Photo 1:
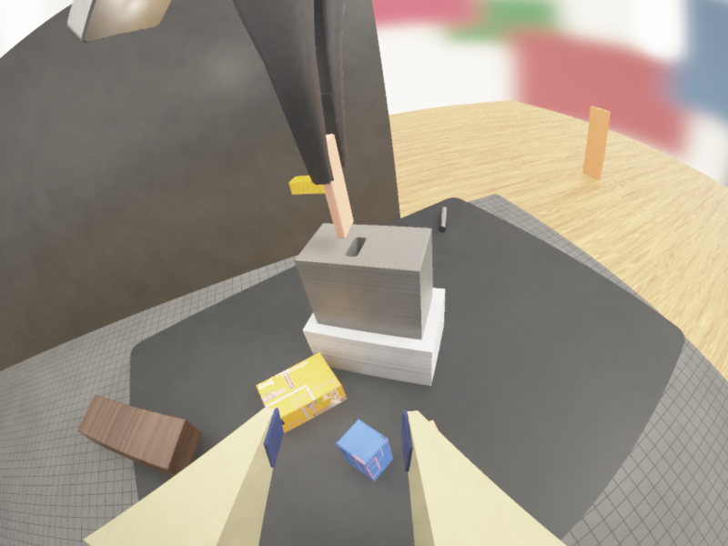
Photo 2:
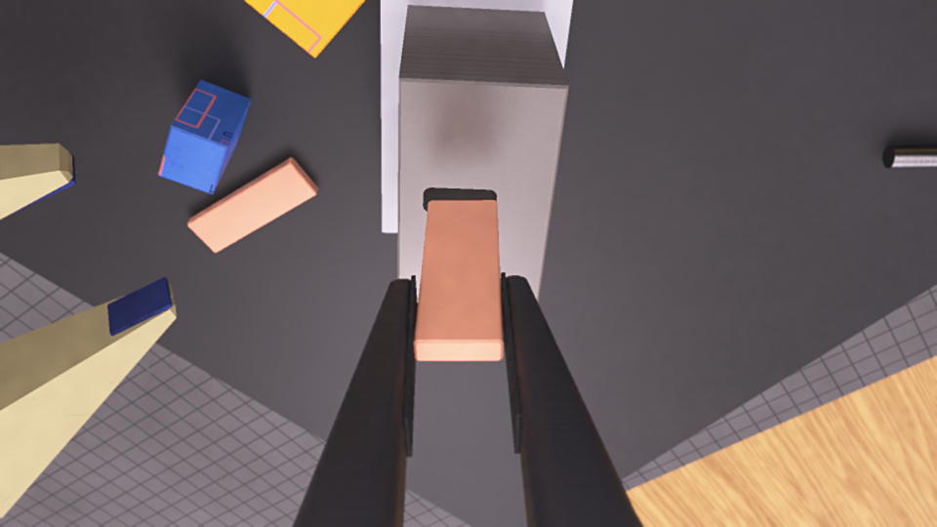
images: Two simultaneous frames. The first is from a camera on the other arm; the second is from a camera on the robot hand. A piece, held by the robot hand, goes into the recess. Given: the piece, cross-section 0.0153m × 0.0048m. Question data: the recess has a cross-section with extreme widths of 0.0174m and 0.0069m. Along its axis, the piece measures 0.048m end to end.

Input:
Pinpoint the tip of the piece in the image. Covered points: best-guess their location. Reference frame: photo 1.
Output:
[345, 229]
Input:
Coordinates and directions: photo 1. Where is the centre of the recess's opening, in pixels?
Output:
[356, 246]
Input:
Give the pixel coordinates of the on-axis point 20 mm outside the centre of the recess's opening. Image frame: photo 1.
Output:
[349, 212]
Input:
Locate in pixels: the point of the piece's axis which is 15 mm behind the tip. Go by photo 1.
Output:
[339, 203]
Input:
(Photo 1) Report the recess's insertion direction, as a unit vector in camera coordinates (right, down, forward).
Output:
[0.15, 0.77, 0.62]
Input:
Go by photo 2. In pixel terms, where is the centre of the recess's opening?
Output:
[459, 201]
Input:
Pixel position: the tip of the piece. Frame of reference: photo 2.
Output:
[462, 208]
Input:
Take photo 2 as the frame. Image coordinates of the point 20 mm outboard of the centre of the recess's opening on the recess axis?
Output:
[461, 249]
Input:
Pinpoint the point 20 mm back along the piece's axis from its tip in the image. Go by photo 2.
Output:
[461, 259]
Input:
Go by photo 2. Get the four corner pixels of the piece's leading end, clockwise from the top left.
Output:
[430, 201], [495, 200], [495, 215], [430, 216]
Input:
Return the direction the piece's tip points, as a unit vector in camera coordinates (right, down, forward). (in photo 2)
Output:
[0.01, -0.57, 0.82]
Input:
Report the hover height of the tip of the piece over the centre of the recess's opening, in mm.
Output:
10
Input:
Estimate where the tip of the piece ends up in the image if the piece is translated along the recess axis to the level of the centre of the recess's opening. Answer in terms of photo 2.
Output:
[462, 186]
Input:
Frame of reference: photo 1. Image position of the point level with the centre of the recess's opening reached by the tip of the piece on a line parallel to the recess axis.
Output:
[349, 245]
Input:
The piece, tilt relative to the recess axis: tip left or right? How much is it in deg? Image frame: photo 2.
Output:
2.0° right
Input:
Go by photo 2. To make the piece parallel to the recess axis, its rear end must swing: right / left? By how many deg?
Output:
2.0° right
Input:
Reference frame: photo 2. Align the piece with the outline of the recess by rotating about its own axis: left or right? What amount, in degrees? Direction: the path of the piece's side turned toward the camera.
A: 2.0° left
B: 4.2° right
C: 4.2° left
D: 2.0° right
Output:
B
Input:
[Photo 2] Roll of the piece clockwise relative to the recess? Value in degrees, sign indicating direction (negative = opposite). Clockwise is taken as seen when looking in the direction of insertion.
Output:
-4.2
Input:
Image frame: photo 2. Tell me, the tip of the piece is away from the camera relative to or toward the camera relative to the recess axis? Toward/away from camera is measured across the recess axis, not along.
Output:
Toward
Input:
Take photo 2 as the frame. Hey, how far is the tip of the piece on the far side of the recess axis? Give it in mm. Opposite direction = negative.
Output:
-4
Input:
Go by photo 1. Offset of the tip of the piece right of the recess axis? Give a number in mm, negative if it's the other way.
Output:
-4
